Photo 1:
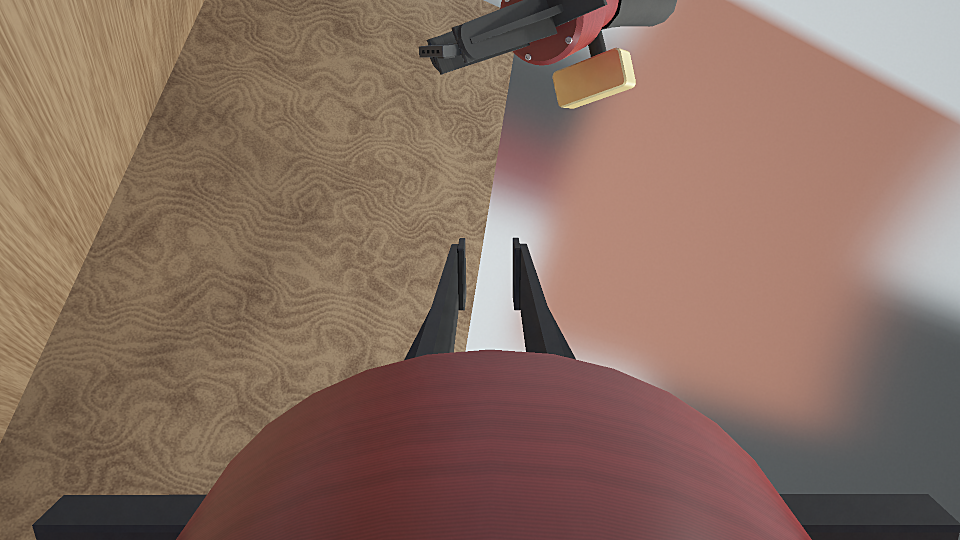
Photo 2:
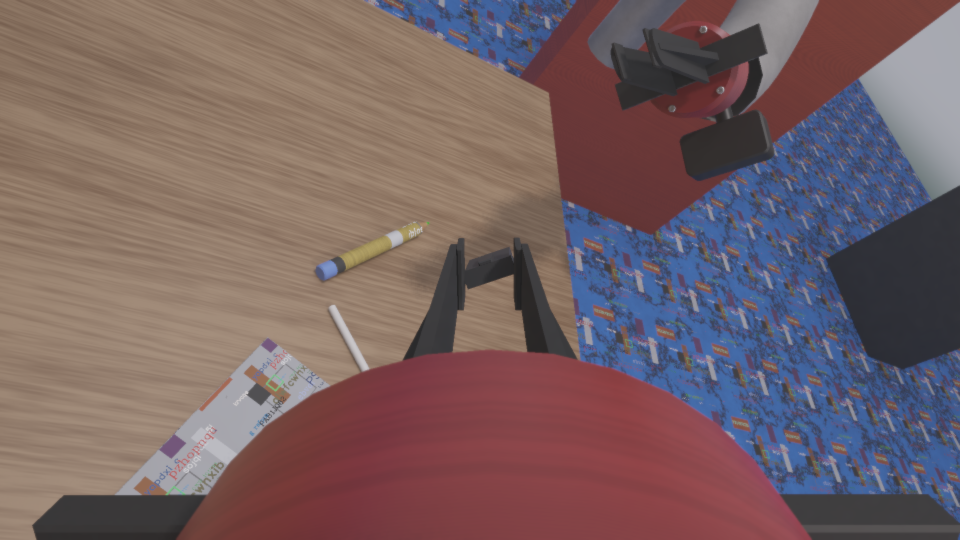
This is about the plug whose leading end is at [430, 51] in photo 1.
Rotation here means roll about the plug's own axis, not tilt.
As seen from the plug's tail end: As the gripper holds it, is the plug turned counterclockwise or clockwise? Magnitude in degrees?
counterclockwise, 19°

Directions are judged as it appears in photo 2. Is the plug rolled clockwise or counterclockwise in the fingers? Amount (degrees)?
counterclockwise, 19°

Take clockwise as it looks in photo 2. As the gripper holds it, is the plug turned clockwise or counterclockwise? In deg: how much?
counterclockwise, 19°

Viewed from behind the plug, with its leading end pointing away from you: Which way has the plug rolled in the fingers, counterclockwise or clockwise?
counterclockwise

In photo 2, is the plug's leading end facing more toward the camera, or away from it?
away
